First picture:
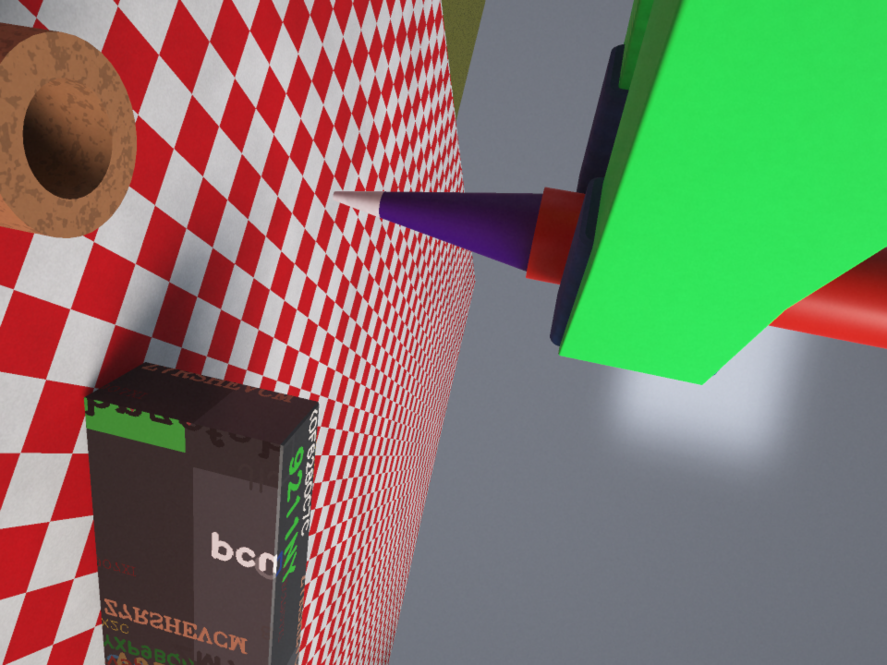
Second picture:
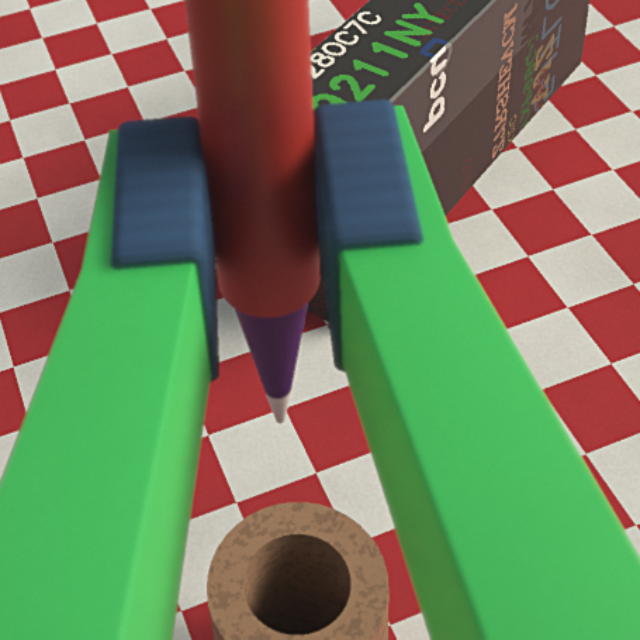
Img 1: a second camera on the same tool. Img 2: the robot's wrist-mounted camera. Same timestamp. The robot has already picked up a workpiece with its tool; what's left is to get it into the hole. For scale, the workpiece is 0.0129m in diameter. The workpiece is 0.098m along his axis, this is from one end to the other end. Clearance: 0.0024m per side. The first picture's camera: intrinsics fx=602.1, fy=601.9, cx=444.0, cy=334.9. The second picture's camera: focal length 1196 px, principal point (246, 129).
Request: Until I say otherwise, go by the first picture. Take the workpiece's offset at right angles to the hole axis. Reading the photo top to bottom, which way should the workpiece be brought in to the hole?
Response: Toward the top
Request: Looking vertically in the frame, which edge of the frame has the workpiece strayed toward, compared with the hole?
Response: The bottom edge
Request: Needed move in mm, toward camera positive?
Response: 2.0 mm
